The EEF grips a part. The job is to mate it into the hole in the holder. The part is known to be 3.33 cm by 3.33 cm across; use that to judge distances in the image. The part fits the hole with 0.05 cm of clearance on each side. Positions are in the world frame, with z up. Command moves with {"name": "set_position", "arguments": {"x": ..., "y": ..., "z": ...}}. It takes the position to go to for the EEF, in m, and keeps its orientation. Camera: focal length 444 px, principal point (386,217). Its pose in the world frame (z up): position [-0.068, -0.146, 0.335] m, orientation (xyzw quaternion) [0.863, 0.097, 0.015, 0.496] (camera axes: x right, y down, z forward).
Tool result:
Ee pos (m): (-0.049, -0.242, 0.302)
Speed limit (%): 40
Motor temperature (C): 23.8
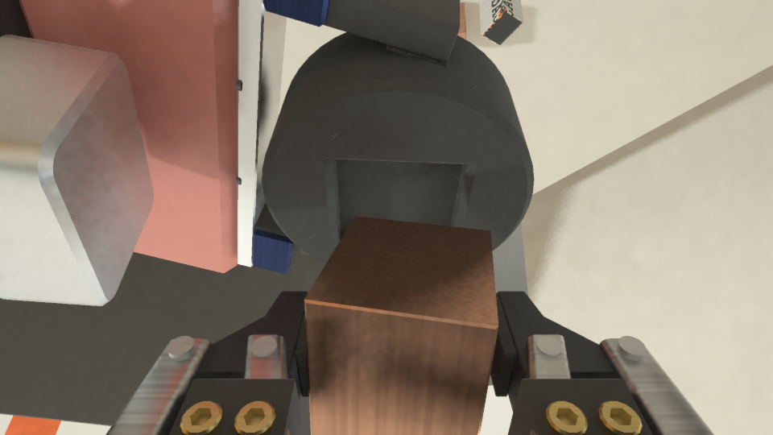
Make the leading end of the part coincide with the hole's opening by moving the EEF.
{"name": "set_position", "arguments": {"x": -0.056, "y": -0.242, "z": 0.283}}
